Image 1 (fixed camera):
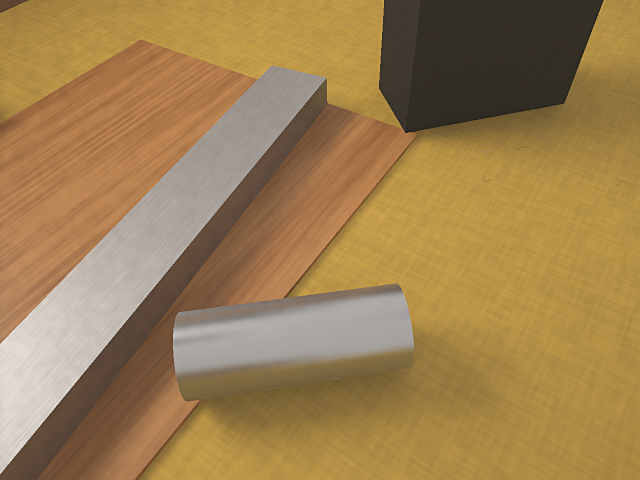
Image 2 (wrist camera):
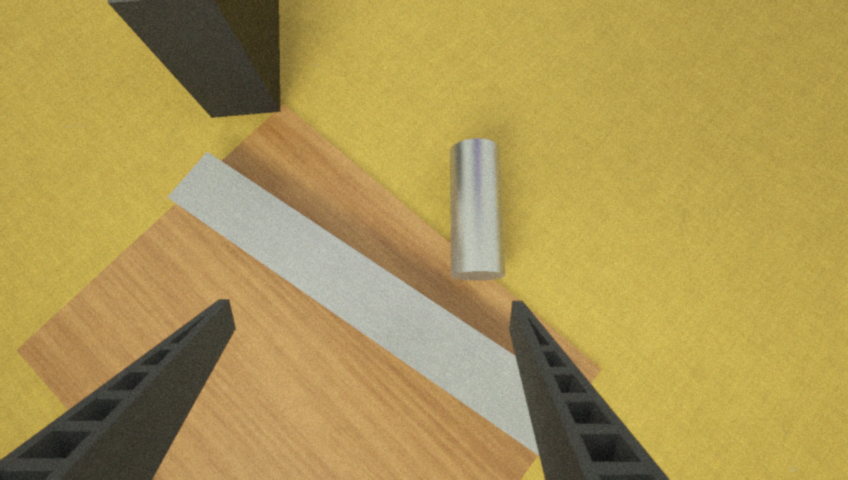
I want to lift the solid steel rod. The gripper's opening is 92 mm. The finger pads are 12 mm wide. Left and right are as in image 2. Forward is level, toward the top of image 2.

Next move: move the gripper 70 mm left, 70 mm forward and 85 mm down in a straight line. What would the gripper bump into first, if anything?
Nothing
